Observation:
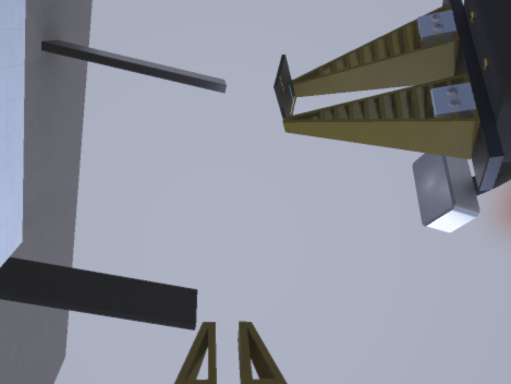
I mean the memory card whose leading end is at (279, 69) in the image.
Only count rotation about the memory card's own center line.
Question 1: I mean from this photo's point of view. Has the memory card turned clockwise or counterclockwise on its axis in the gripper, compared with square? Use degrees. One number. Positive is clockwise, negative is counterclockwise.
8.6
